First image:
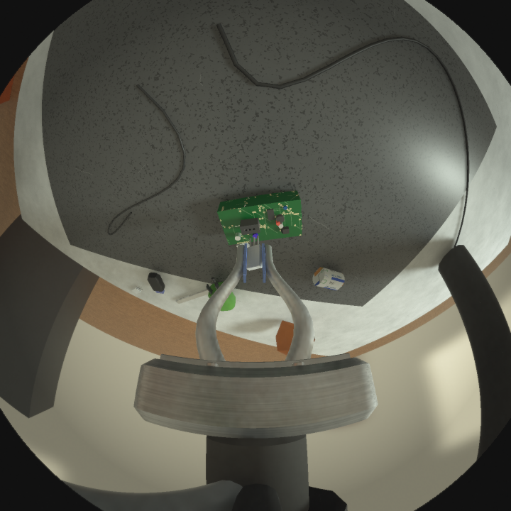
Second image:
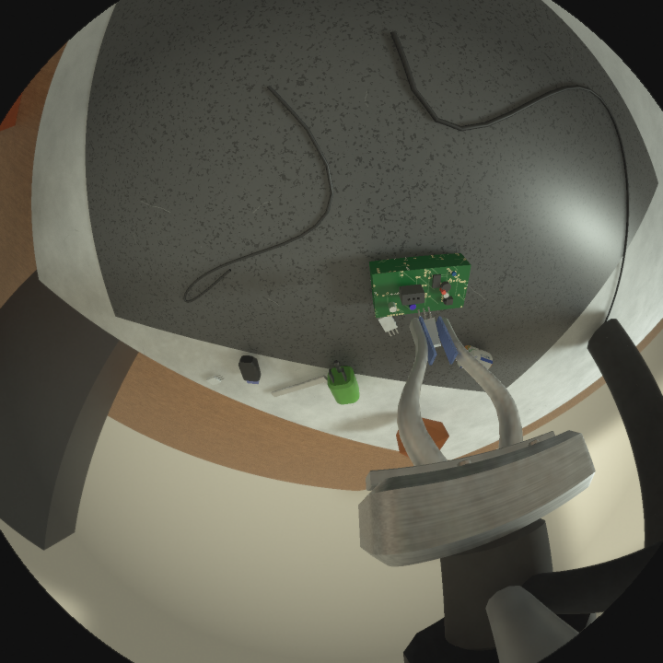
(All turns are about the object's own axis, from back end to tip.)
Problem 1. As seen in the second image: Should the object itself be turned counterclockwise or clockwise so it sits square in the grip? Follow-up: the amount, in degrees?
31° clockwise
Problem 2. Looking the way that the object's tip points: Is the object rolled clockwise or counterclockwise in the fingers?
counterclockwise
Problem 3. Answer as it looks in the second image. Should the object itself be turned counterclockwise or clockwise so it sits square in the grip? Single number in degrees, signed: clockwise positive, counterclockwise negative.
31
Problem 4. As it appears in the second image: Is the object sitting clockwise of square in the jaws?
no
